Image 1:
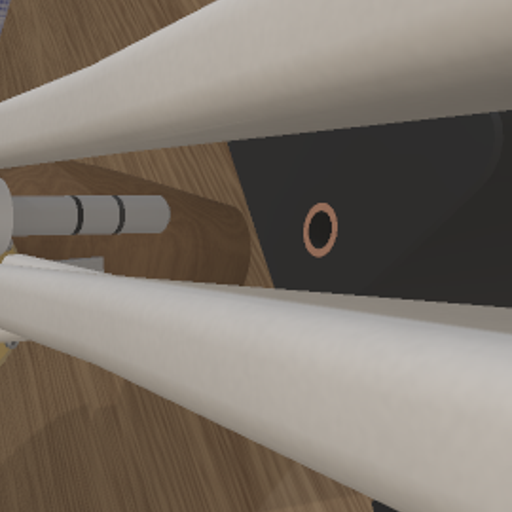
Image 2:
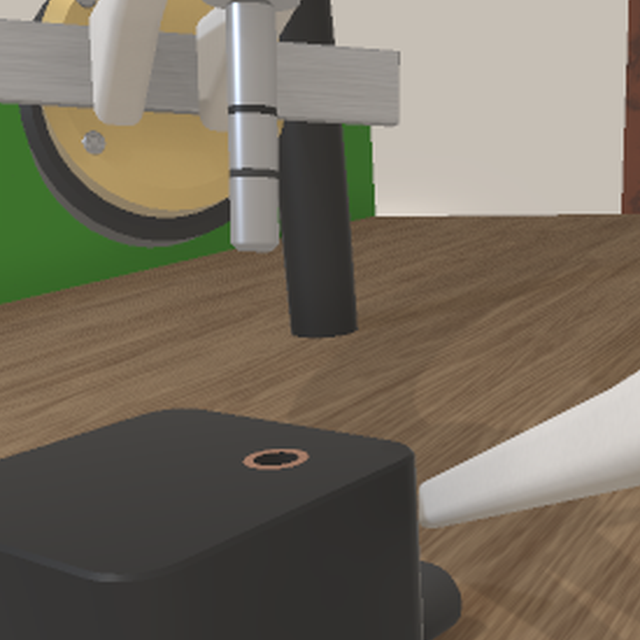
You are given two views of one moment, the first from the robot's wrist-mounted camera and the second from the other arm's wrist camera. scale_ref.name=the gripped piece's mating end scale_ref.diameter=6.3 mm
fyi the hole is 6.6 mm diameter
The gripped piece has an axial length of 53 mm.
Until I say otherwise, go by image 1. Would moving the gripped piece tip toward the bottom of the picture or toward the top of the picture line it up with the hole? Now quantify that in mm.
0.0 mm

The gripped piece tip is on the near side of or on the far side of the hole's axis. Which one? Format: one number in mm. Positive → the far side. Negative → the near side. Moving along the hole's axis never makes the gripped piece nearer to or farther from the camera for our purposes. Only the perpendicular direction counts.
+0.1

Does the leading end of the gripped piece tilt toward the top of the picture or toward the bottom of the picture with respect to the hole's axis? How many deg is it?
6° up

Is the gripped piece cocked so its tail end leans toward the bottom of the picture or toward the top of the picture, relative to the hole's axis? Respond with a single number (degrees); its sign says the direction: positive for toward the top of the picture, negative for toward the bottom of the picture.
-6

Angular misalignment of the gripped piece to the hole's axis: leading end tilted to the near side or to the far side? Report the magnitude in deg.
8° to the far side

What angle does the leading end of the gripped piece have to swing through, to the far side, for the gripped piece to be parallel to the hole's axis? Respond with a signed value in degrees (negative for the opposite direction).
-8
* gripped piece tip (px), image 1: (162, 213)
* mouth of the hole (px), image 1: (320, 229)
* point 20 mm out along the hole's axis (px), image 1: (212, 218)
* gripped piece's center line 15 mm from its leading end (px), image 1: (82, 215)
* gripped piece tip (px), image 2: (255, 251)
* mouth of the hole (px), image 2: (276, 458)
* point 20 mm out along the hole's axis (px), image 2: (261, 318)
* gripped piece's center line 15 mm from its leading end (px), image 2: (252, 129)
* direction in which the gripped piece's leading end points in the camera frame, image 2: [-0.02, 0.96, 0.27]
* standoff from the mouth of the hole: 28.8 mm
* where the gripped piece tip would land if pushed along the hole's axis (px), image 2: (276, 459)
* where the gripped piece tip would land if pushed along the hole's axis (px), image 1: (319, 229)

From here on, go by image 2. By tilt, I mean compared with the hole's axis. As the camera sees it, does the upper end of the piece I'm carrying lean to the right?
Yes

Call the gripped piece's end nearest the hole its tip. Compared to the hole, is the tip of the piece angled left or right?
Left.
